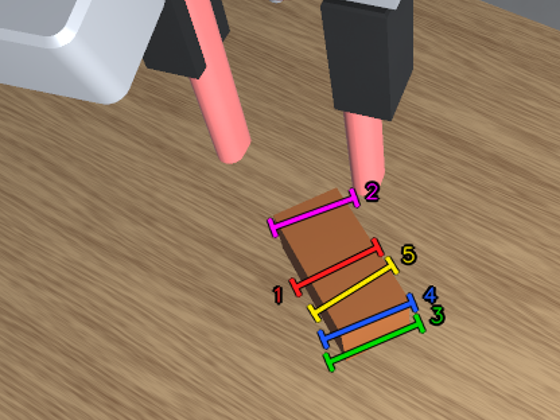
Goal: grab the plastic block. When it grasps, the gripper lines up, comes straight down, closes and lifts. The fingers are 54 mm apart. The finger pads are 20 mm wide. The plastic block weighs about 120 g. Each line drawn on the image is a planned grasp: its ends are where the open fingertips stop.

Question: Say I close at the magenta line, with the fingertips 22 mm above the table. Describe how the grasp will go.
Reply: It's held firmly, and lifts cleanly.
